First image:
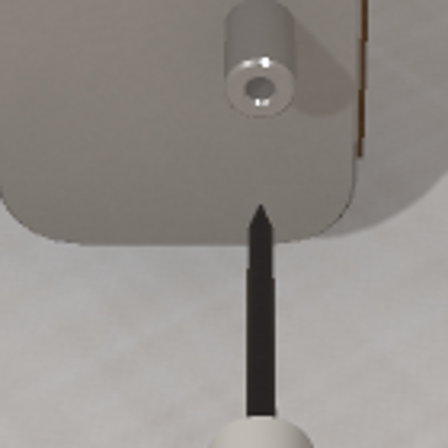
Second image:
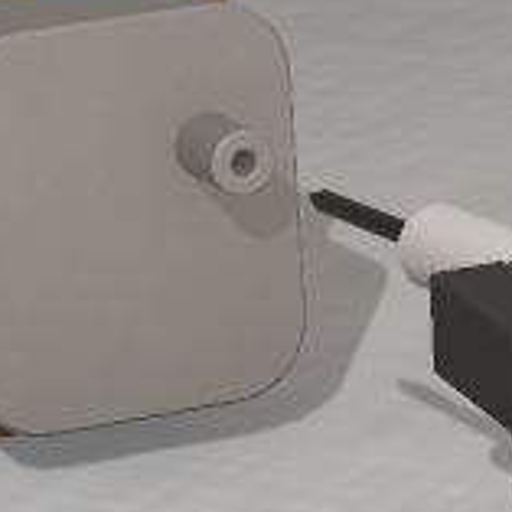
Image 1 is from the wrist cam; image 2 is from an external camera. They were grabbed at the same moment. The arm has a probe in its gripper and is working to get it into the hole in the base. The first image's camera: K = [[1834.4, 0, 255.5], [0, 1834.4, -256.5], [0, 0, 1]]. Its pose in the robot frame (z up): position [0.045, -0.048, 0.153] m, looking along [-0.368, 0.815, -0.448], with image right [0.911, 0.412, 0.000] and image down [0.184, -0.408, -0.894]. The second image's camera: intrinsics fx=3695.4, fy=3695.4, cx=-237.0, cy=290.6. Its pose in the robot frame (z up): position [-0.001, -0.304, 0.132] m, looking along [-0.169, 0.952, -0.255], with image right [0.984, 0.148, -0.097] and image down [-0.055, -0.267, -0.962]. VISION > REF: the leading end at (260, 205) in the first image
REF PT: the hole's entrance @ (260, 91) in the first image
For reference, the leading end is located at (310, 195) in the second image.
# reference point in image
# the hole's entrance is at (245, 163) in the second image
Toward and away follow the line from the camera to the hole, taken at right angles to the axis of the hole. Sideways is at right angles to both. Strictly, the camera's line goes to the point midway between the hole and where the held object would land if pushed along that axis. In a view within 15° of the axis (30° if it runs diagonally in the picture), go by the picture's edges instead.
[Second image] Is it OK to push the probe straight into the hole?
Yes. It's lined up and straight, so push it straight in.
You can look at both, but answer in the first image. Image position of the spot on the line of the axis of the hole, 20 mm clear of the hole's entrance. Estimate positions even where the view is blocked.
(260, 225)
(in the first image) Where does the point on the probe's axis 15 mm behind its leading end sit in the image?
(260, 318)
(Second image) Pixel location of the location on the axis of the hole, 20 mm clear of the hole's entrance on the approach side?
(320, 200)
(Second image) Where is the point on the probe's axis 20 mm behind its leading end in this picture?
(391, 228)
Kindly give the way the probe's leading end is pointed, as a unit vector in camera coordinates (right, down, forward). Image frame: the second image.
[-0.27, -0.19, 0.95]
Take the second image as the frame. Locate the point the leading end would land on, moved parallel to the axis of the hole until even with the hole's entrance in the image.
(245, 164)
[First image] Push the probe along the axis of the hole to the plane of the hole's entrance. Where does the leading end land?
(260, 91)
